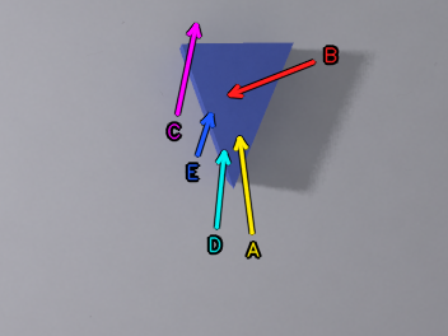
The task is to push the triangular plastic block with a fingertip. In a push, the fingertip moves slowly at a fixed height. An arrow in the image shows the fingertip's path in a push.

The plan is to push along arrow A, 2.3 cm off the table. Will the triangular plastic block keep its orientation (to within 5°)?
No.
